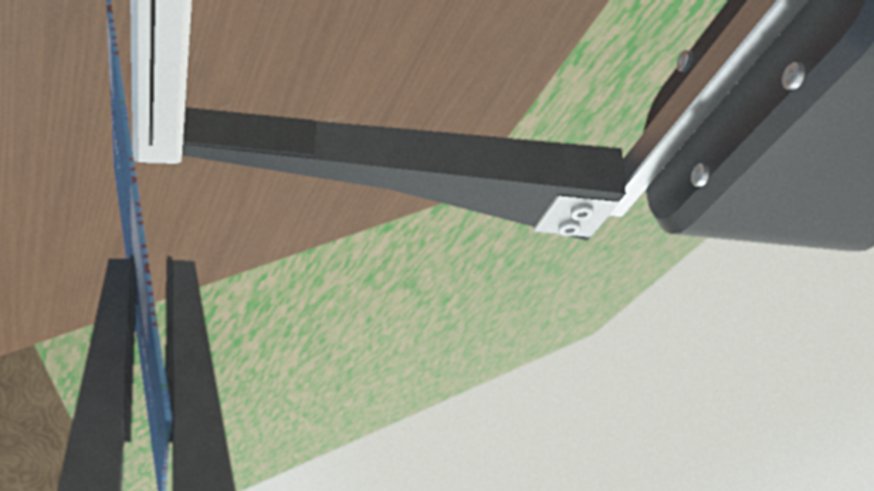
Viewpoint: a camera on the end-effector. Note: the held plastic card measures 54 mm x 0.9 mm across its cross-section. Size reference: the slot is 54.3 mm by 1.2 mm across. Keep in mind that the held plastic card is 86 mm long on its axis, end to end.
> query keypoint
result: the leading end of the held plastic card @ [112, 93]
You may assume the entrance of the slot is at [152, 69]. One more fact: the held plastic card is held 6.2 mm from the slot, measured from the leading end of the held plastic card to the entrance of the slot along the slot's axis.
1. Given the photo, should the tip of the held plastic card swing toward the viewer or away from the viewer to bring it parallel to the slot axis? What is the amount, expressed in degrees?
1 degree toward
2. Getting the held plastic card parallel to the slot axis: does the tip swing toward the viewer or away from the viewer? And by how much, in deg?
1 degree toward
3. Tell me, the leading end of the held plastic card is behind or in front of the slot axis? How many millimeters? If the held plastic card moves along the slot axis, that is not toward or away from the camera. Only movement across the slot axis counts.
1 mm behind
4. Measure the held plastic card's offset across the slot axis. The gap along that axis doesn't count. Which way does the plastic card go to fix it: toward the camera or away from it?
Toward the camera, 1 mm.
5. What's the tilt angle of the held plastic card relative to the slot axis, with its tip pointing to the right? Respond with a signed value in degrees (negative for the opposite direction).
-8
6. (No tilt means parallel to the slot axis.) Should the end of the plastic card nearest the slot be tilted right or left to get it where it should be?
right
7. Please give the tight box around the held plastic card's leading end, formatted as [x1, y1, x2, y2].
[106, 2, 117, 165]
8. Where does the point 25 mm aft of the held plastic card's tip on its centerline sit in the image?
[126, 191]
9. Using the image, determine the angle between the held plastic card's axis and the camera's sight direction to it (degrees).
50
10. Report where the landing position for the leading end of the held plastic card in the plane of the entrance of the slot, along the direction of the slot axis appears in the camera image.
[113, 70]
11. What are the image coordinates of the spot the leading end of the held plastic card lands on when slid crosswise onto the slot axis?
[151, 92]
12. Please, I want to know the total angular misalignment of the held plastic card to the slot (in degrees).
8
